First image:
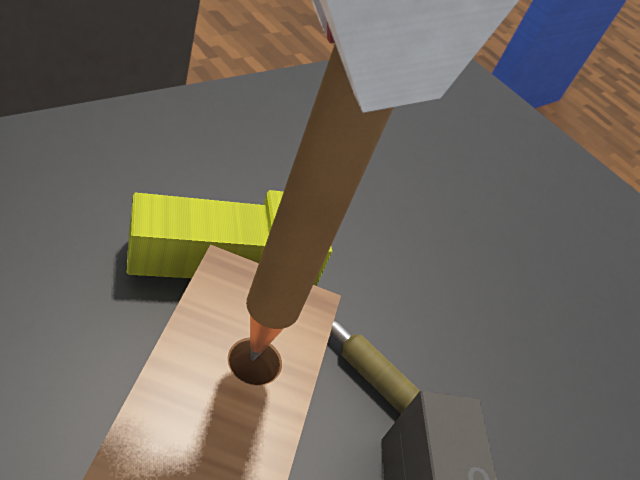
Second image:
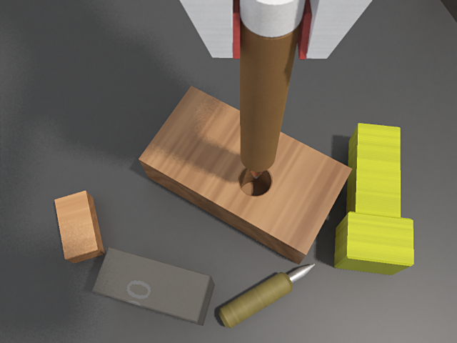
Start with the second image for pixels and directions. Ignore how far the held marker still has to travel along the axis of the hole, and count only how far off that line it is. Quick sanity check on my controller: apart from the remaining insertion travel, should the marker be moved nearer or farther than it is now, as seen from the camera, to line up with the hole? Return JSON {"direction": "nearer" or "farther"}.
{"direction": "nearer"}
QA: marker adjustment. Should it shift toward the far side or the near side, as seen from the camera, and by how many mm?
Near side, 1.2 mm
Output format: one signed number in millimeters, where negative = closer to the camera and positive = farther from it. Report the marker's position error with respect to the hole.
1.2
